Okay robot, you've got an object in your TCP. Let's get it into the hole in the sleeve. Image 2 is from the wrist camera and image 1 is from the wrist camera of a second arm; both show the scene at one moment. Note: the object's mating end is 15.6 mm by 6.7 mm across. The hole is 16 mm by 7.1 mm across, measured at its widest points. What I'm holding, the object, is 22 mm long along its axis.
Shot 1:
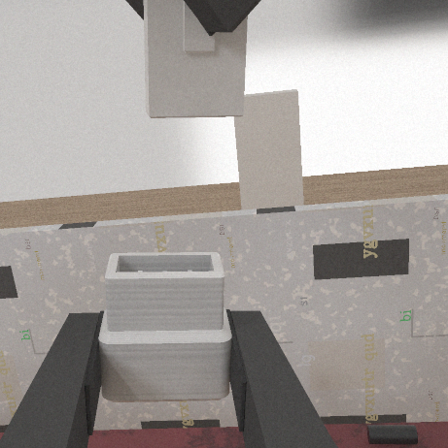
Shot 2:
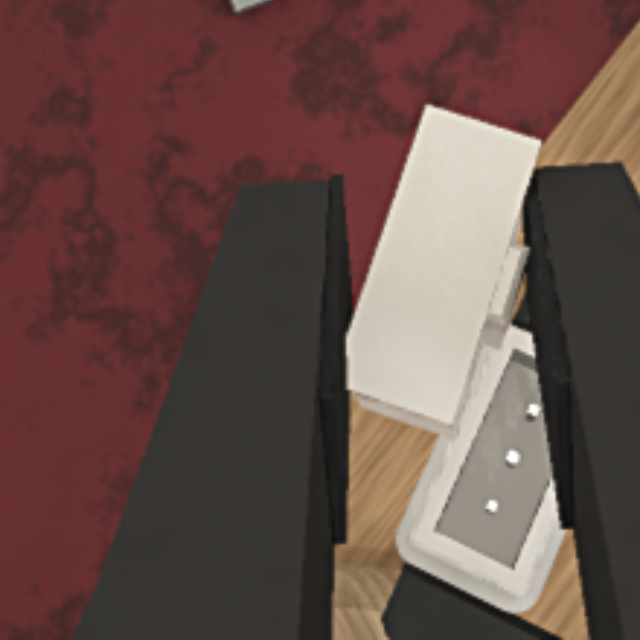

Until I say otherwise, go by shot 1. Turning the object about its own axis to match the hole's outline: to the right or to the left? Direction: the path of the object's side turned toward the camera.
left

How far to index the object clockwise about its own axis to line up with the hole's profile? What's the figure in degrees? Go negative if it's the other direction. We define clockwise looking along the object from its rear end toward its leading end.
7

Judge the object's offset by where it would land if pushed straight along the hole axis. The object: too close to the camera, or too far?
Too far

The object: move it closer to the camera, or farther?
Closer

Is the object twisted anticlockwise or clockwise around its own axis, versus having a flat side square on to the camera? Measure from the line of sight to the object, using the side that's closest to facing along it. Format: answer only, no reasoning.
anticlockwise

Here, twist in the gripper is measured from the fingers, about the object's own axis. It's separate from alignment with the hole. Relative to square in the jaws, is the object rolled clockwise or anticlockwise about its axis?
clockwise

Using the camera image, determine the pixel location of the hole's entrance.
(165, 263)

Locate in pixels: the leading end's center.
(193, 114)

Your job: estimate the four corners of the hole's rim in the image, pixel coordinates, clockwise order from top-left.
(118, 255), (210, 254), (214, 271), (115, 272)

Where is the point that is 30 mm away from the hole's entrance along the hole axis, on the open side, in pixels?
(163, 79)

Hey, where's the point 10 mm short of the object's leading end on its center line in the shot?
(194, 52)

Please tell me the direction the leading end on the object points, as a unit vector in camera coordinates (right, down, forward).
[-0.01, 0.94, 0.34]

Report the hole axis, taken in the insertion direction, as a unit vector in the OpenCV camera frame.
[-0.01, 0.94, 0.34]

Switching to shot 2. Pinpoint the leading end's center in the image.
(443, 314)

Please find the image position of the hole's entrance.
(513, 456)

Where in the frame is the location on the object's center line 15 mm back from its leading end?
(440, 280)

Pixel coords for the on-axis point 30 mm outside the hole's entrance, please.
(526, 426)

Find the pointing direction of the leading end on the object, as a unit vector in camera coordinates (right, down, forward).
[0.01, 0.35, 0.94]

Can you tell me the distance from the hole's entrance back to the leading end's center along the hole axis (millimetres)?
23.5

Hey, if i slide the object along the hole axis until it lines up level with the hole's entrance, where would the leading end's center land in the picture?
(446, 355)

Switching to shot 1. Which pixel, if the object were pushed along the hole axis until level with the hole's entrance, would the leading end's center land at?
(192, 244)
